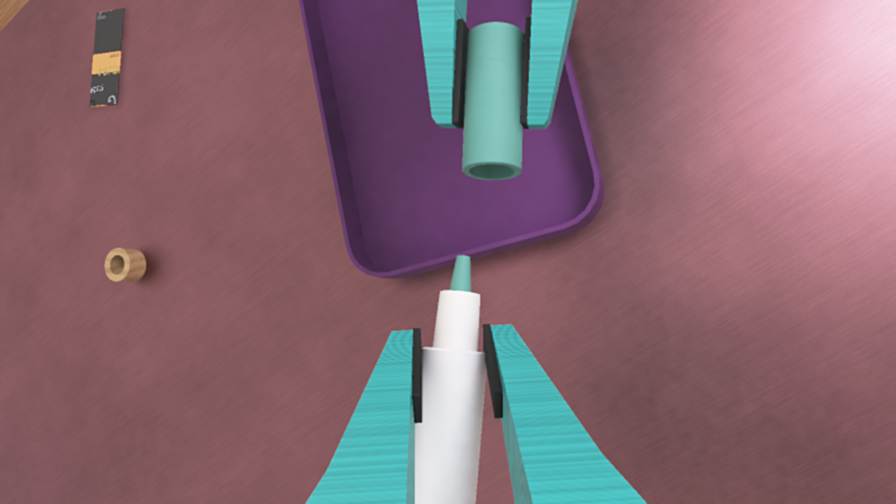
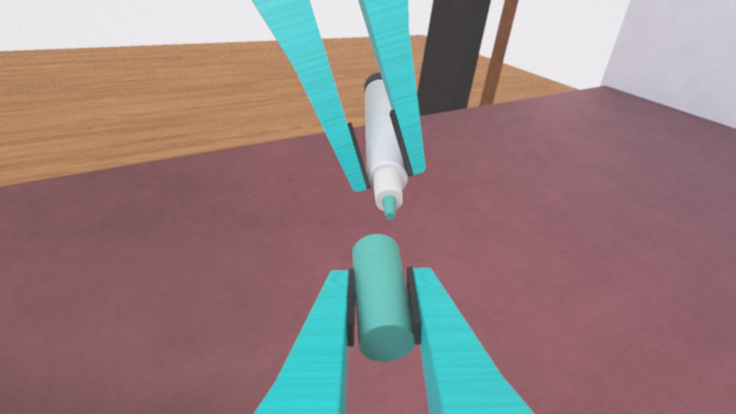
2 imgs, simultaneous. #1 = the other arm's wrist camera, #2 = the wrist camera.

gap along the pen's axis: 25 mm
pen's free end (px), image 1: (463, 256)
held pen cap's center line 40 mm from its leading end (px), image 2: (386, 336)
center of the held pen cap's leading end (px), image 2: (375, 251)
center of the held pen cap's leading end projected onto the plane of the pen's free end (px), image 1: (484, 256)
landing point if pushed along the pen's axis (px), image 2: (374, 211)
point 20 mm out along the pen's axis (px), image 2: (392, 247)
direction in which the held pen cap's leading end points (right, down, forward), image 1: [-0.04, 0.99, -0.17]
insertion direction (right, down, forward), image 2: [-0.01, -0.60, 0.80]
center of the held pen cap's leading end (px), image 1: (491, 171)
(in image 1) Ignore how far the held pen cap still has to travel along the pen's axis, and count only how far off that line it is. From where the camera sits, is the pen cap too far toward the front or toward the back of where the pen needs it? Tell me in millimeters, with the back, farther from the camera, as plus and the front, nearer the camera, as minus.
-4 mm
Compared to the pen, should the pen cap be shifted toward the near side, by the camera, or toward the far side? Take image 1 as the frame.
Toward the far side, 4 mm.
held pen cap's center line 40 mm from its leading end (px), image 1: (495, 46)
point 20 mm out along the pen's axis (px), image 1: (469, 191)
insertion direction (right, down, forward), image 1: [-0.09, 0.98, -0.16]
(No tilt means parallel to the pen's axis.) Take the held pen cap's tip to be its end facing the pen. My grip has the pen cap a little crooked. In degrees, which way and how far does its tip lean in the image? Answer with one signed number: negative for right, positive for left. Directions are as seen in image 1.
-3°
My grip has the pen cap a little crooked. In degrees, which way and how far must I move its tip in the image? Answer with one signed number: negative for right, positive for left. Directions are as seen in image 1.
3°
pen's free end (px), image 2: (390, 216)
